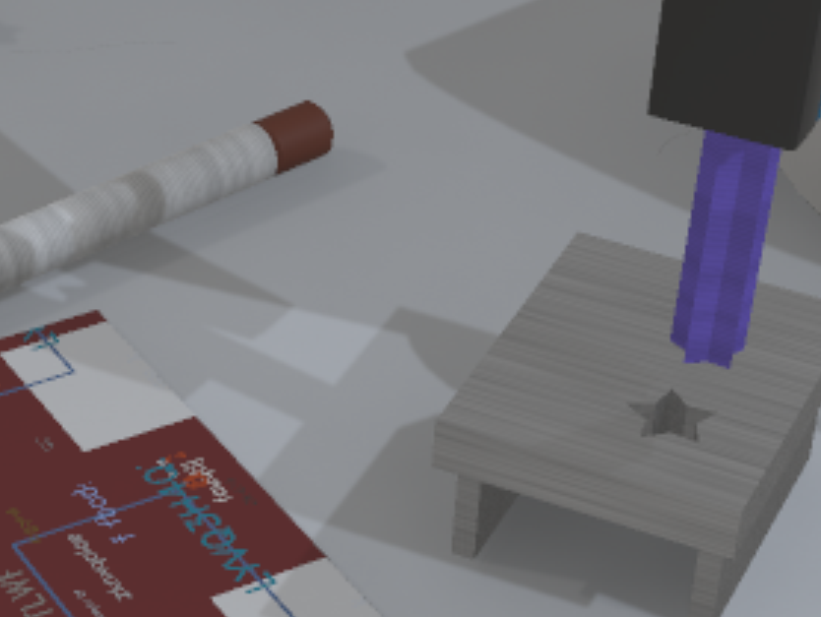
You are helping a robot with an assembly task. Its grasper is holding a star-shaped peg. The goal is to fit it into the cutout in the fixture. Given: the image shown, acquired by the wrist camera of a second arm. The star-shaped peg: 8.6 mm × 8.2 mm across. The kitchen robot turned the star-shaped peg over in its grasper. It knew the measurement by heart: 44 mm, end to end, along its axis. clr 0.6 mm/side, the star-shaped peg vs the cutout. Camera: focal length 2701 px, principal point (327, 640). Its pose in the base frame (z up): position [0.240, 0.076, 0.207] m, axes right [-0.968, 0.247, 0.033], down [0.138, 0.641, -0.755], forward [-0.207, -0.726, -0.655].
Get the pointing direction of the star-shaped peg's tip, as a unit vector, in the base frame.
[0.06, 0.08, -0.99]
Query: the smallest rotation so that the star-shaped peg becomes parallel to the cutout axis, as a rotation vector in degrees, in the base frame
[-5, 4, 0]
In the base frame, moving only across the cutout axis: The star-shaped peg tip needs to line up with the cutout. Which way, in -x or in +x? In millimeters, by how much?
3.8 mm +x
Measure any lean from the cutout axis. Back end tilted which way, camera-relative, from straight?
Away from the camera.
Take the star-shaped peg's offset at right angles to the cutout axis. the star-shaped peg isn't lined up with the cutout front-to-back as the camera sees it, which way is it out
back, away from the camera
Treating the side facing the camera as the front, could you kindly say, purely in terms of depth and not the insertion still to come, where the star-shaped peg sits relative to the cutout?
Behind it
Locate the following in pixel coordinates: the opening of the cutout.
(671, 416)
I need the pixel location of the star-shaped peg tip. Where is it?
(706, 352)
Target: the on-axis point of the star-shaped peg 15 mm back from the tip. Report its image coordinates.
(727, 235)
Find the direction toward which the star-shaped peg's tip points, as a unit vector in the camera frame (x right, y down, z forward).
[-0.07, 0.81, 0.58]
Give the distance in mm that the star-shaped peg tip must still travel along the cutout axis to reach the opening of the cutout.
7.9 mm
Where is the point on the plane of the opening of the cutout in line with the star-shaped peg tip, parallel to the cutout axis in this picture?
(698, 407)
